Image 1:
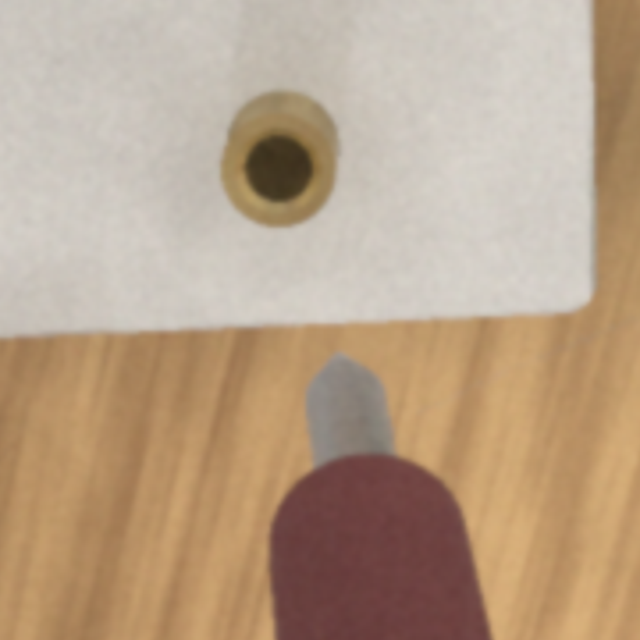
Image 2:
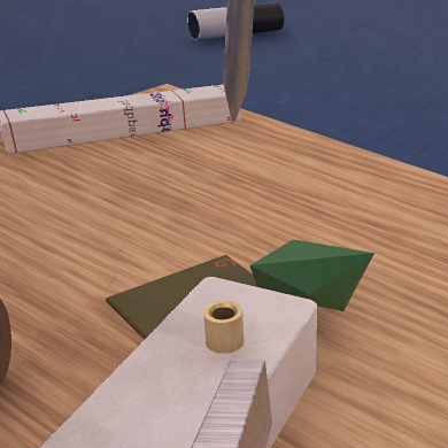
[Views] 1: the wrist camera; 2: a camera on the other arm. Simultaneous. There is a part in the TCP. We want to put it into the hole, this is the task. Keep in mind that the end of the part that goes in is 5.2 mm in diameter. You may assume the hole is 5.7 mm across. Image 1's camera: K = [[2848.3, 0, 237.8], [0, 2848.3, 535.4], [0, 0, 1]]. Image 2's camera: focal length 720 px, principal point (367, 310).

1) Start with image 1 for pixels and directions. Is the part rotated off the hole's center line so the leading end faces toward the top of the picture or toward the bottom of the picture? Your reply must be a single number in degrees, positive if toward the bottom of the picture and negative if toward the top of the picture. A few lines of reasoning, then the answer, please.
Leading end at (338, 357)
30 mm back along its center line: (367, 545)
If it were straight, that would be at (328, 506)
The difference has a component of 38.7 px toward the bottom of the picture
At about 16.72 px/mm, that's 38.7 / 16.72 = 2.3 mm
Its back end leans asin(2.3 / 30) = 4° that way, so its leading end points toward the top of the picture
=> -4
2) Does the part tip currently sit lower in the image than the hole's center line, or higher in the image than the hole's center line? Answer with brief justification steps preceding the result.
Leading end at (338, 357), hole at (278, 170)
Gap along the axis ≈ 46.7 mm
Pushed straight in, it lands at (350, 197)
Its miss has a component of 25.6 px toward the bottom of the picture
Scale that way ≈ 12.07 px/mm
Offset = 25.6 / 12.07 = 2.1 mm
=> Lower
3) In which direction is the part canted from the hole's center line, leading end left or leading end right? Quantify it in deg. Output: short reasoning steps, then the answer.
Leading end at (338, 357)
30 mm back along its center line: (367, 545)
If it were straight, that would be at (328, 506)
The difference has a component of 39.8 px right
At about 17.76 px/mm, that's 39.8 / 17.76 = 2.2 mm
Its back end leans asin(2.2 / 30) = 4° that way, so its leading end points left
=> Left, 4°
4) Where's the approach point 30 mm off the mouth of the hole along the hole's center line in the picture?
(261, 262)
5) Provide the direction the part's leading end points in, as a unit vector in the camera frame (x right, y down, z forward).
[-0.02, -0.41, 0.91]
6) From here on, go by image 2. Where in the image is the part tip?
(233, 121)
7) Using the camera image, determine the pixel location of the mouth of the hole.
(223, 311)
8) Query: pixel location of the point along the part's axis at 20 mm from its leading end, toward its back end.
(239, 23)
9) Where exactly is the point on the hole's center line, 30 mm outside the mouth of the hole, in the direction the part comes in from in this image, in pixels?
(215, 200)
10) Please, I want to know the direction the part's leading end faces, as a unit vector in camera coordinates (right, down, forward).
[-0.16, 0.83, 0.54]
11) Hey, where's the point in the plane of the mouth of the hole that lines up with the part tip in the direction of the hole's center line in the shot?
(242, 301)
